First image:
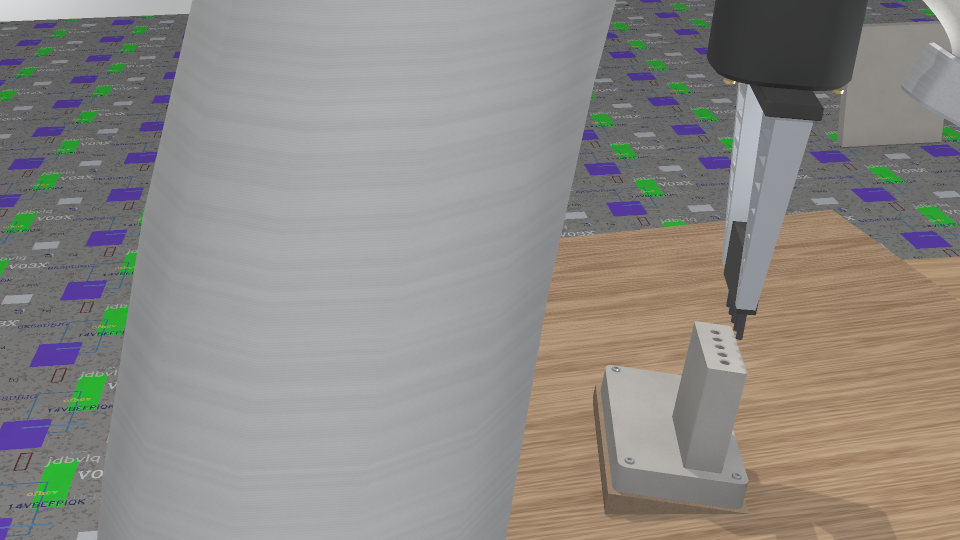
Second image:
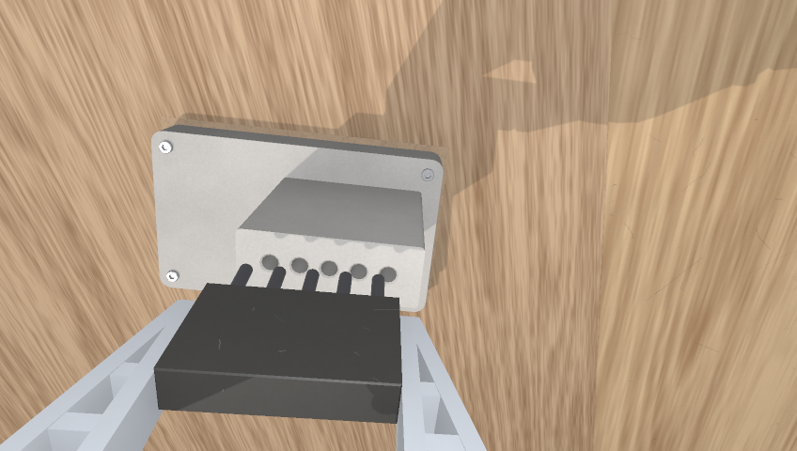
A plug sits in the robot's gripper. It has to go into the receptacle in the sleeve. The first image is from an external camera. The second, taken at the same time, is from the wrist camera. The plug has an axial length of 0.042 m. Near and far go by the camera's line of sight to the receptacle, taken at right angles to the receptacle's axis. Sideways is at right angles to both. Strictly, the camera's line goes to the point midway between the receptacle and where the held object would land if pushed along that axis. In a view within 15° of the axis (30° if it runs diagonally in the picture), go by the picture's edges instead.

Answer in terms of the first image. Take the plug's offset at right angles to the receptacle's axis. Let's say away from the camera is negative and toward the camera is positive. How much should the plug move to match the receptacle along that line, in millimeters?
+3 mm
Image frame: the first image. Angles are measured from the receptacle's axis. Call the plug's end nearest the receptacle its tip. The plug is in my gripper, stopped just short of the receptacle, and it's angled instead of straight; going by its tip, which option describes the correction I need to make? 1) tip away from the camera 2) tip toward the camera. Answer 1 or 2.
2
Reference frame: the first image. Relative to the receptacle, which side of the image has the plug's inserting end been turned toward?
Right
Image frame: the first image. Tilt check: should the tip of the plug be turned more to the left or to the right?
left
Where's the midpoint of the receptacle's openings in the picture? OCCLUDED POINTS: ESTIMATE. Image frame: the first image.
(719, 346)
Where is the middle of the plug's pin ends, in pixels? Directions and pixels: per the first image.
(734, 321)
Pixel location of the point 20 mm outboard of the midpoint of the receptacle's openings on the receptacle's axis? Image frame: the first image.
(729, 307)
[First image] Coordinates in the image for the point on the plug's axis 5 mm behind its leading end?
(735, 312)
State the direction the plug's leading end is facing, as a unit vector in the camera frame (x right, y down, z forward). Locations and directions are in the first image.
[-0.08, 0.90, 0.43]
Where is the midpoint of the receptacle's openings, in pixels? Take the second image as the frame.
(329, 269)
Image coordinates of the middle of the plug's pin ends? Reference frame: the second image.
(312, 274)
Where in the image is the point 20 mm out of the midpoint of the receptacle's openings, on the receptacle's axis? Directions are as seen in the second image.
(316, 305)
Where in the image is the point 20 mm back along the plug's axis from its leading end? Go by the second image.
(299, 322)
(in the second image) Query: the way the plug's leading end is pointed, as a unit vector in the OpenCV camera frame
[-0.03, -0.41, 0.91]
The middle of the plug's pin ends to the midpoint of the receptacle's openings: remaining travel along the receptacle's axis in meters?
0.012 m
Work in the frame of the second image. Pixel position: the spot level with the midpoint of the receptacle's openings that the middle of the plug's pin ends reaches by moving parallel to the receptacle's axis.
(321, 254)
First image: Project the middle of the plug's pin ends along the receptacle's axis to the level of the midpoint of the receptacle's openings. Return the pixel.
(728, 345)
